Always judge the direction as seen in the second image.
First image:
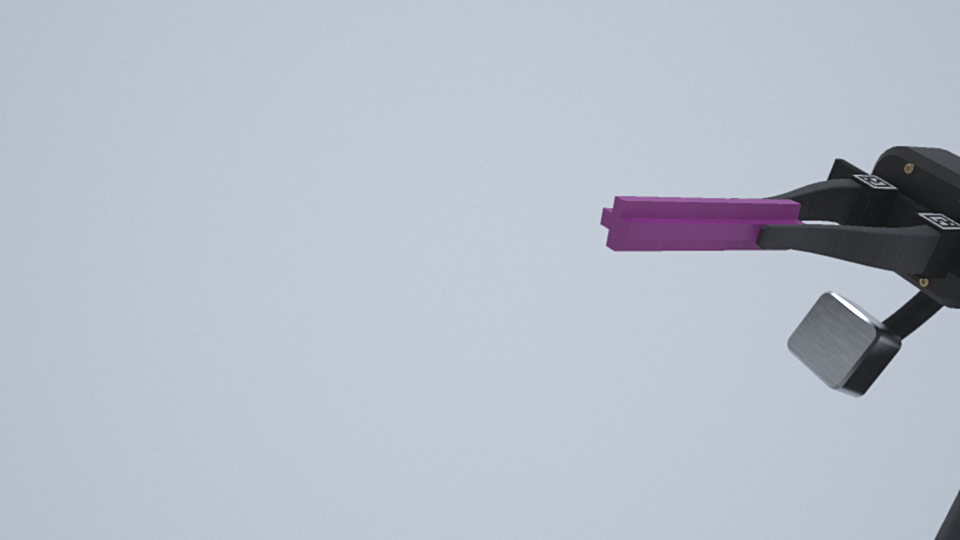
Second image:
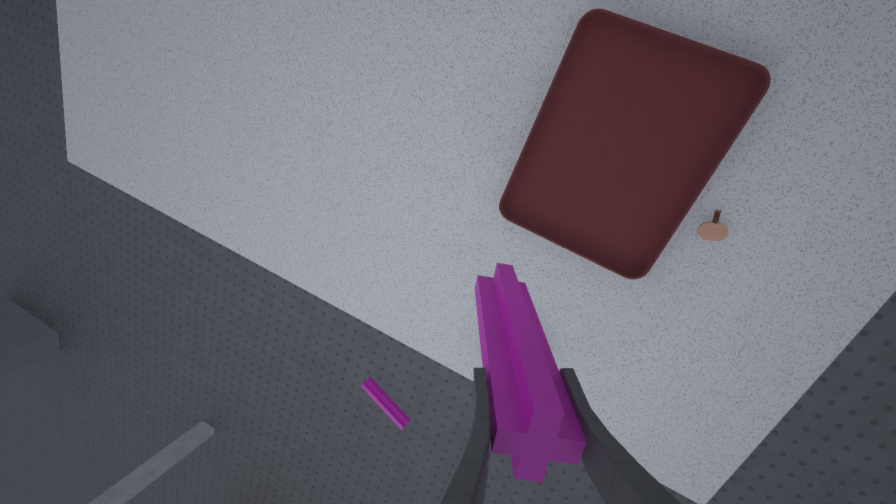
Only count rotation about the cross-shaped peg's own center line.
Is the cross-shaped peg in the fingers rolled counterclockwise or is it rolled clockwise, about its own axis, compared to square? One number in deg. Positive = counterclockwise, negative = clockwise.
-9.5
